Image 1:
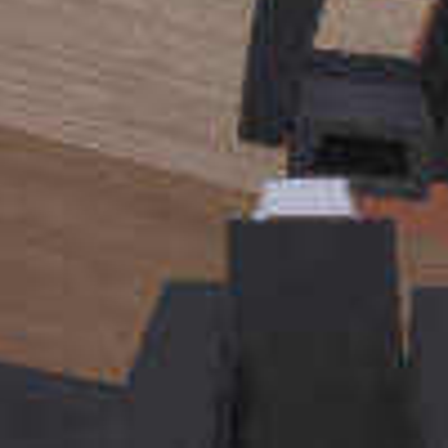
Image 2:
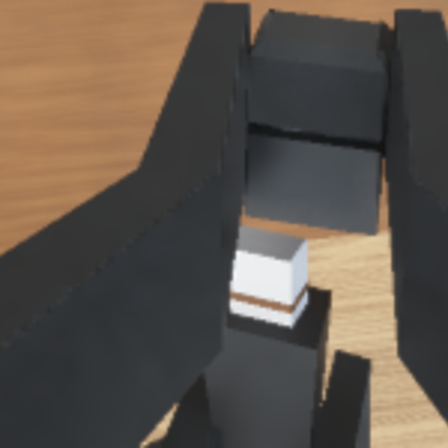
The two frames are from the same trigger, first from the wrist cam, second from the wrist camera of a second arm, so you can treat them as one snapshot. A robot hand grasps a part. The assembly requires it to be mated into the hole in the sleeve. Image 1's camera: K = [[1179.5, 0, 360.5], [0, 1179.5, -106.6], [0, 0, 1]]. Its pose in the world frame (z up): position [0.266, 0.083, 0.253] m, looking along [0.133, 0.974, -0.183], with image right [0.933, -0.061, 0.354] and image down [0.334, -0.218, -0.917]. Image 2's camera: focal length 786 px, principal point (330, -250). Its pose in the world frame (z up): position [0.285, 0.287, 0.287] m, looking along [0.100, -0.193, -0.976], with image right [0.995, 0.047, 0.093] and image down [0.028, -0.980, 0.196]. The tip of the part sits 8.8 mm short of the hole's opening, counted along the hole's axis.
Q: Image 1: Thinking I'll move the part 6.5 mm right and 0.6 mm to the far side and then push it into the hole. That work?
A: No. Swing the part's rear end 4° to the near side, pivoting on its leading end. Turn it 6° clockwise, as seen from its rear end. Then make that move, and push it straight in.
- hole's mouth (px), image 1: (361, 159)
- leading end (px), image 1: (306, 195)
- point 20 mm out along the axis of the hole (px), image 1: (372, 249)
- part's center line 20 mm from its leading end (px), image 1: (313, 313)
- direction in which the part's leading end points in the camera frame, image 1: [-0.08, -0.31, 0.95]
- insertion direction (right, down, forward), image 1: [-0.05, -0.23, 0.97]
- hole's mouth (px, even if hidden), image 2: (315, 197)
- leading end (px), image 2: (264, 243)
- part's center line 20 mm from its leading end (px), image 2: (266, 355)
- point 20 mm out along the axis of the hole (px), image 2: (308, 325)
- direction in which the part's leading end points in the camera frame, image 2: [0.01, -0.96, -0.27]
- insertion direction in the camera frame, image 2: [0.05, -0.98, -0.21]
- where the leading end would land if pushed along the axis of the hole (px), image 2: (266, 186)
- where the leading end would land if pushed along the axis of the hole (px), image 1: (305, 159)
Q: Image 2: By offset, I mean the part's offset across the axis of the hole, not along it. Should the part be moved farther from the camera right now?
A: No
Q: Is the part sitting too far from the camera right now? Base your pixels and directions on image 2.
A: Yes
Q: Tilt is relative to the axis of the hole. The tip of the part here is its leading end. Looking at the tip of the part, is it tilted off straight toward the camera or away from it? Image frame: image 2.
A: Toward
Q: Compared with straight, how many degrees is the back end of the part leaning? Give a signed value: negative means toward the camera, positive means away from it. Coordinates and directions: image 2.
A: +4°
